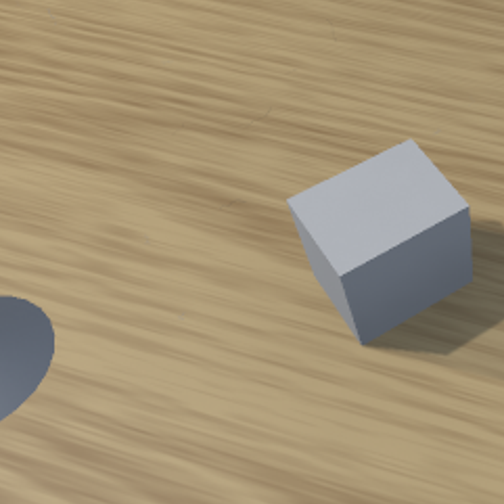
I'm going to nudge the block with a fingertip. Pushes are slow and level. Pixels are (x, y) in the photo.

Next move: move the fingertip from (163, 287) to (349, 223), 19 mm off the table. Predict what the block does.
It slides, and turns clockwise by about 35° (seen from above).
